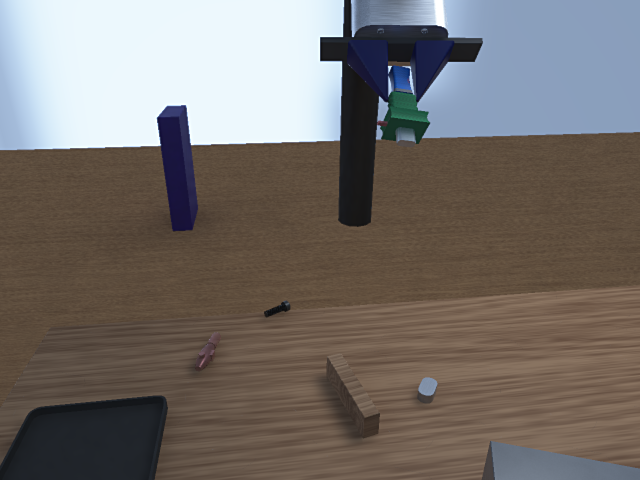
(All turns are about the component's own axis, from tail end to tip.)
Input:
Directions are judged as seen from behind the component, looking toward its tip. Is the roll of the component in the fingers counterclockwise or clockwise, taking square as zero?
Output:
Counterclockwise
